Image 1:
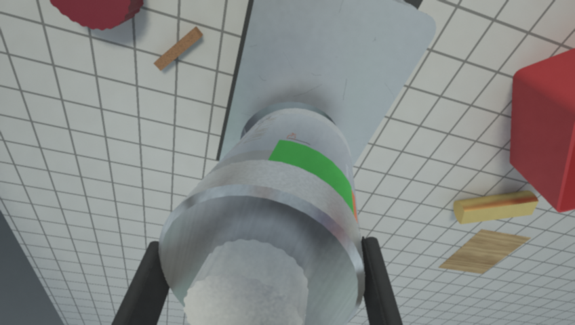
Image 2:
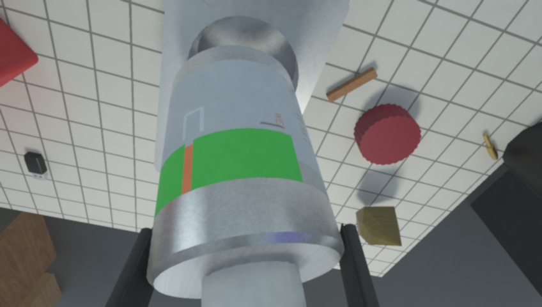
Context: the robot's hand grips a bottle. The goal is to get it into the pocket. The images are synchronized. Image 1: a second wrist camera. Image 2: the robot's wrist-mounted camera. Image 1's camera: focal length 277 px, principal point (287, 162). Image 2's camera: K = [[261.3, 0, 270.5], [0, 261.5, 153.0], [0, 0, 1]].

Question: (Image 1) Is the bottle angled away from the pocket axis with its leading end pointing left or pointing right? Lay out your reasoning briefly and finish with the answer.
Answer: Leading end at (295, 160)
50 mm back along its center line: (279, 210)
If it were straight, that would be at (299, 235)
The difference has a component of 18.8 px left
At about 2.41 px/mm, that's 18.8 / 2.41 = 7.8 mm
Its tail end leans asin(7.8 / 50) = 9° that way, so its leading end points right
Final answer: Right
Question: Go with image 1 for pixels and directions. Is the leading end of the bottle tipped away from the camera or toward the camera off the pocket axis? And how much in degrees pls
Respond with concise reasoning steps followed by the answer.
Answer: Leading end at (295, 160)
50 mm back along its center line: (279, 210)
If it were straight, that would be at (299, 235)
The difference has a component of 20.4 px toward the camera
At about 1.52 px/mm, that's 20.4 / 1.52 = 13.4 mm
Its tail end leans asin(13.4 / 50) = 16° that way, so its leading end points away from the camera
Final answer: 16° away
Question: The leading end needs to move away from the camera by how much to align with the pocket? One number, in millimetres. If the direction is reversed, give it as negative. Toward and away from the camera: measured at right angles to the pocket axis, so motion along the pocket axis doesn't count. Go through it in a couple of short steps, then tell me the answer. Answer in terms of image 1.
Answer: Image 1: leading end at (295, 160), pocket at (290, 147)
Image 2: leading end at (234, 98), pocket at (243, 77)
Let g be the gap along the axis, d the offset away from image 1's camera, and s the offset to the right in image 1
s ≈ 3.0 mm
In image 1 it looks 7.8 mm out along the axis: 0.6 g + 0.8 d - 0.01 s = 7.8
In image 2 it looks 11.4 mm out along the axis: 0.37 g - 0.87 d + 0.34 s = 11.4
Solving: g = 18.5 mm, d = -4.1 mm
Final answer: 4.1
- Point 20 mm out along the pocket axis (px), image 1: (290, 168)
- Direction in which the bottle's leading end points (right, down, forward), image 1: [0.16, -0.41, 0.90]
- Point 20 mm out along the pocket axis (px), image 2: (238, 92)
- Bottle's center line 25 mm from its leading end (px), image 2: (237, 134)
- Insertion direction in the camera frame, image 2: [0.02, -0.60, 0.80]
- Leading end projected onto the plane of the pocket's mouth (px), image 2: (238, 84)
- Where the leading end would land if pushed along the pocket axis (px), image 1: (294, 141)
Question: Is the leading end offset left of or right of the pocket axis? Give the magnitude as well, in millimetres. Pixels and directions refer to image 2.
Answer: 1.3 mm left
